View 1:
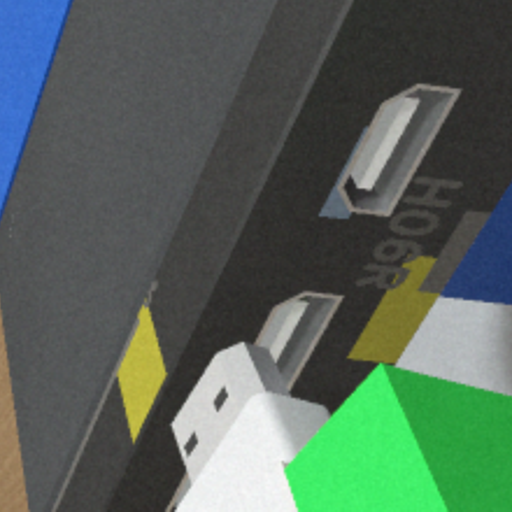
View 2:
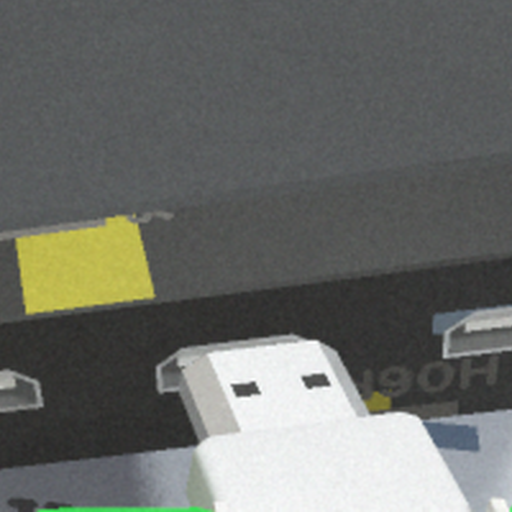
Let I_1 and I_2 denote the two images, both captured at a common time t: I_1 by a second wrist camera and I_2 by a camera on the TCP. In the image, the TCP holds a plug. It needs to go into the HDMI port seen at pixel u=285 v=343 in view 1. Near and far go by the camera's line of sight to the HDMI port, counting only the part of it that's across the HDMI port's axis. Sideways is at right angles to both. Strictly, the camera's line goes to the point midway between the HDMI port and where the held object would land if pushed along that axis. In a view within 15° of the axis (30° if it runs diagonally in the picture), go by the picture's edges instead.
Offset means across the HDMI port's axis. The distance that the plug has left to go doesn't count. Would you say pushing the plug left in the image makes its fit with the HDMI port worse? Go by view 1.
Yes
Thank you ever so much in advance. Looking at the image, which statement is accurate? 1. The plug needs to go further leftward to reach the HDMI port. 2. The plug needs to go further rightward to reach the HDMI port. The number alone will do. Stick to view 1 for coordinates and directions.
2
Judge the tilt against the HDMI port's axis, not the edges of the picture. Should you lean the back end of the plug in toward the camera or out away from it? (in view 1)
away
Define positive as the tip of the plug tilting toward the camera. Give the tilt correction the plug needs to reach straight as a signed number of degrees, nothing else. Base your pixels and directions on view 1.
6
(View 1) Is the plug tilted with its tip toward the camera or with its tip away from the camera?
It's tilted 6° with its tip away from the camera.
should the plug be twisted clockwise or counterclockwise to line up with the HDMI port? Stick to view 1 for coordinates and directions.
counterclockwise
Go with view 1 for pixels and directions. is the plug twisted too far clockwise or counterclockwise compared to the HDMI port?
clockwise
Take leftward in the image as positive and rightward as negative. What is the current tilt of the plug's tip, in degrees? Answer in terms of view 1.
4°
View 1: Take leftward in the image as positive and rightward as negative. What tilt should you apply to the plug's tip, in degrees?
-4°
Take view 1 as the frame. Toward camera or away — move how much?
5 mm away from the camera.
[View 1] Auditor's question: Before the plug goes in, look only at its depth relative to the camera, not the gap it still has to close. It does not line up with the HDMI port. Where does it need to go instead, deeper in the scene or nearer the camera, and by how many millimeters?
Deeper in the scene, 5 mm
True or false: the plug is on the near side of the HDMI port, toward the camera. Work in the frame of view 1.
True
